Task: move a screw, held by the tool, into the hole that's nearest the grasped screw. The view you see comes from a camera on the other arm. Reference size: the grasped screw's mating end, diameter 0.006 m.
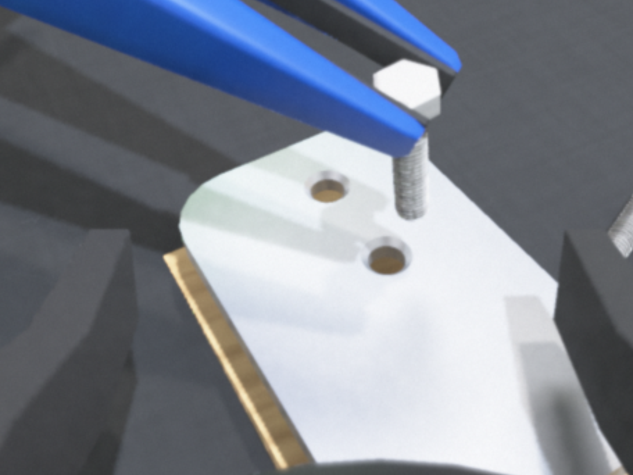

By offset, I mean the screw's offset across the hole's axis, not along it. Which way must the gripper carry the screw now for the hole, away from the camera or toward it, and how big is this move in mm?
Away from the camera, 2.1 mm.
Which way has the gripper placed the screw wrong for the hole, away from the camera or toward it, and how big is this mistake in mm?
Toward the camera, 2.1 mm.
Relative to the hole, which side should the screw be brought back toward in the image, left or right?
Left
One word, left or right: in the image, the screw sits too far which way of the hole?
right
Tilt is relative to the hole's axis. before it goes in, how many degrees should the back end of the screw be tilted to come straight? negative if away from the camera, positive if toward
-6°
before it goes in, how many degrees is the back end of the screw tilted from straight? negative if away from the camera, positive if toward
+6°
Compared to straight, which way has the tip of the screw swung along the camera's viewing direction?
Away from the camera
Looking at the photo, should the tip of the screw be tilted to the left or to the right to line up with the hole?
To the left.
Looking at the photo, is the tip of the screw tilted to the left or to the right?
To the right.
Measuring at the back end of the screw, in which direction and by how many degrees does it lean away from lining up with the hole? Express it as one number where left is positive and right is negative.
+3°
